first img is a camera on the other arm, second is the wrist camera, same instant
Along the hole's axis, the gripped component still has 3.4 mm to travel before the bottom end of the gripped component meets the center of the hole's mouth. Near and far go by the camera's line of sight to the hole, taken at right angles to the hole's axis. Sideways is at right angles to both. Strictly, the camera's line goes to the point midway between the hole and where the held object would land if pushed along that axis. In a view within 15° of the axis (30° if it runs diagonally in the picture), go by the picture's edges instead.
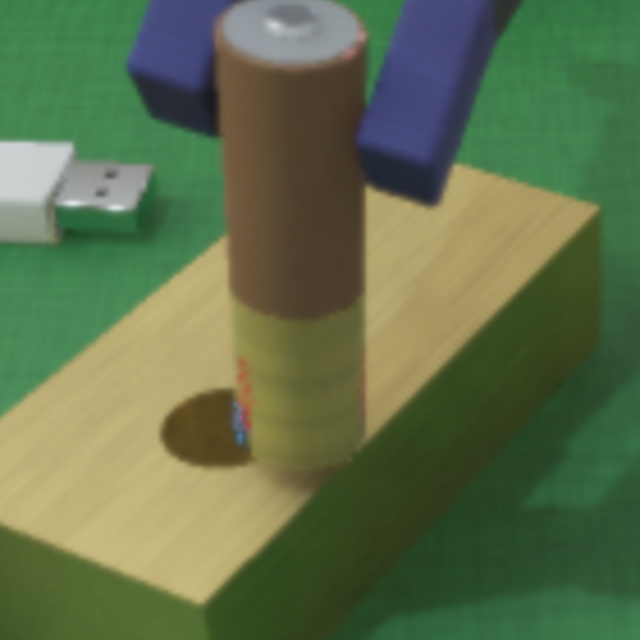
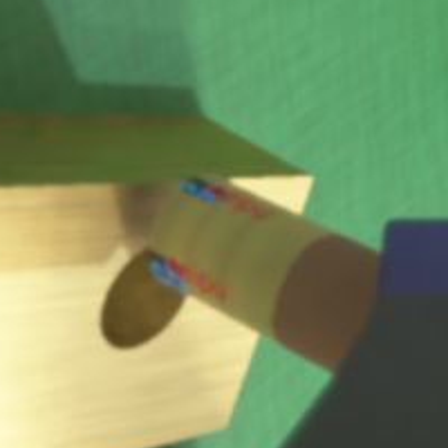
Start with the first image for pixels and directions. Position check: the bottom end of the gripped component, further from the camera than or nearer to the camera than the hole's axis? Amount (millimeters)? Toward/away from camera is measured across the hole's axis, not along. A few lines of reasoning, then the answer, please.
The first image: tip at [301, 431], hole at [226, 427]
The second image: tip at [191, 228], hole at [148, 295]
Let g be the gap along the axis, d the offset away from the first image's camera, and s the offset to the right in the first image
s ≈ 8.2 mm
In the first image it looks -1.6 mm out along the axis: 0.79 g + 0.61 d - 0.01 s = -1.6
In the second image it looks -9.4 mm across the axis (down is positive): 0.93 d - 0.37 s = -9.4
Solving: g = 3.4 mm, d = -6.8 mm
So: 6.8 mm nearer
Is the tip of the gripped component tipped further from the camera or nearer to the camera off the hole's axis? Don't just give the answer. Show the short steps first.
If it were straight, the gripped component would be seen about 52° from end-on
It's seen about 50° from end-on
Its rear end leans 52 - 50 = 2° nearer to the camera, so its tip points further from the camera
So: further
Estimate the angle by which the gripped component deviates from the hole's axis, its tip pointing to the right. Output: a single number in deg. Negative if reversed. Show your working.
Tip at [301, 431]
50 mm back along its center line: [291, 27]
If it were straight, that would be at [246, 20]
The difference has a component of 42.8 px to the right
At about 10.59 px/mm, that's 42.8 / 10.59 = 4.0 mm
Its rear end leans asin(4.0 / 50) = 5° that way, so its tip points to the left
So: -5
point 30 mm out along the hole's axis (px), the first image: [189, 202]
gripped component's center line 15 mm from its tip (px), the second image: [281, 274]
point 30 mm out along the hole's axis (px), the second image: [325, 415]
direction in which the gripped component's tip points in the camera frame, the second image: [-0.79, -0.30, 0.54]
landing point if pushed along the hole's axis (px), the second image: [173, 217]
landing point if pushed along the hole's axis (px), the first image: [304, 454]
